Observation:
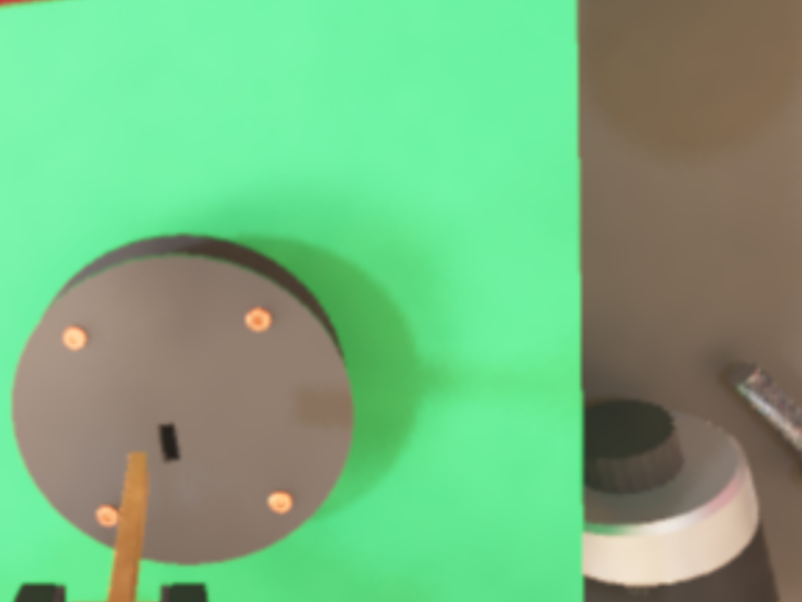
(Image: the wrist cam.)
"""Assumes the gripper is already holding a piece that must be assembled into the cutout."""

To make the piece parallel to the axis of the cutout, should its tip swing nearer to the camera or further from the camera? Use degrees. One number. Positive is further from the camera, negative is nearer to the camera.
-1
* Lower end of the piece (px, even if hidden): [139, 471]
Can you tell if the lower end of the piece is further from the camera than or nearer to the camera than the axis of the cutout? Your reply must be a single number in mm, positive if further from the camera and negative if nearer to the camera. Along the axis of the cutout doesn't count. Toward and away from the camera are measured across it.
-10
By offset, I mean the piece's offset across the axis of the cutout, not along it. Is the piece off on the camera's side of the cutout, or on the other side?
the camera's side
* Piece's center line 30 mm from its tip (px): [124, 583]
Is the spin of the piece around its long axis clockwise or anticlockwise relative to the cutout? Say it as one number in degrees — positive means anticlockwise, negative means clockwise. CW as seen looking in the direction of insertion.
-7
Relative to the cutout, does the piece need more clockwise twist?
No.
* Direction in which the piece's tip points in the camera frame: [0.00, -0.28, 0.96]
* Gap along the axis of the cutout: 28 mm
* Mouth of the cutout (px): [169, 443]
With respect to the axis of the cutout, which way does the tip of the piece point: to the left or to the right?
Left
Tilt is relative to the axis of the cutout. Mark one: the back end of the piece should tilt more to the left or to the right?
left
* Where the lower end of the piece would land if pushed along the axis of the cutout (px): [156, 396]
